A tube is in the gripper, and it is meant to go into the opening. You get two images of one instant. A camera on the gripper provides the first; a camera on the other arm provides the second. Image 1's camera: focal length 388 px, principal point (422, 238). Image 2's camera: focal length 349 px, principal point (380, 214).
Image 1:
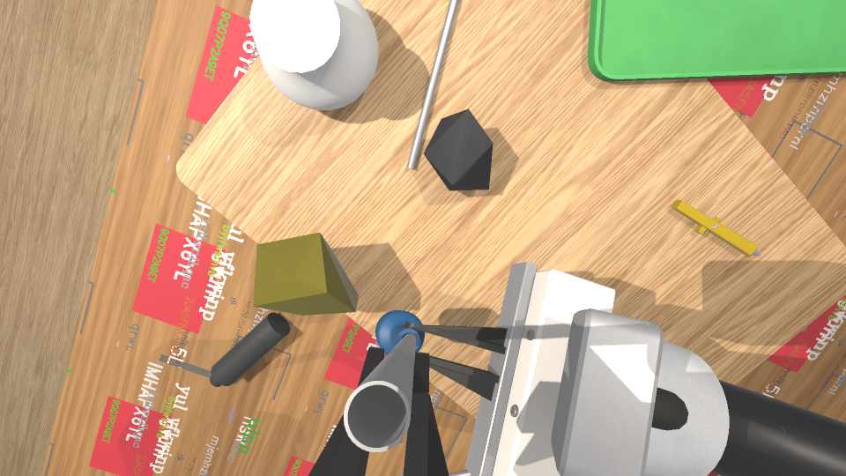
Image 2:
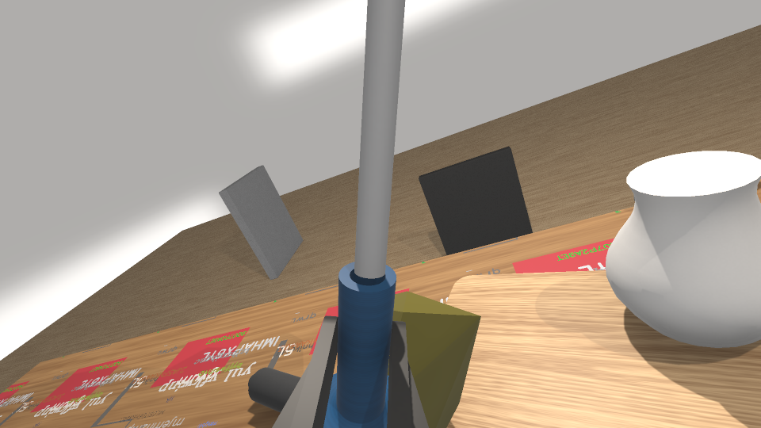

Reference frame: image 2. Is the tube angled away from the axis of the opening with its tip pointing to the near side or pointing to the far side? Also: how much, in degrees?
8° to the near side
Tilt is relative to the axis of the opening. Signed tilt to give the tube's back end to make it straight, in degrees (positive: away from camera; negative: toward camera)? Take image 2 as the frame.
-8°
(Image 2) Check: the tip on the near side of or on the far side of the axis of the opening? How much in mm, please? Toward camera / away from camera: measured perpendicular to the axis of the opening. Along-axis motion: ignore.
0 mm
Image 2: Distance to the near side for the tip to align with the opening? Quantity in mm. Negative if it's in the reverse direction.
0
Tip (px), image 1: (409, 339)
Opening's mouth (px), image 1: (408, 340)
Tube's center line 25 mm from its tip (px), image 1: (408, 342)
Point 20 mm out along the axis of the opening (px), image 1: (414, 344)
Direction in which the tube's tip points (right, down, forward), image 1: [-0.01, 0.21, 0.98]
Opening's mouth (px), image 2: (367, 275)
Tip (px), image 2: (369, 271)
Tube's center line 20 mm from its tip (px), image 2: (376, 156)
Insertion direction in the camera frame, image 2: [-0.06, 0.92, 0.39]
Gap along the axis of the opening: 1 mm
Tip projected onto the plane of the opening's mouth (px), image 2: (369, 276)
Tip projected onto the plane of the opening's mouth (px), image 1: (409, 339)
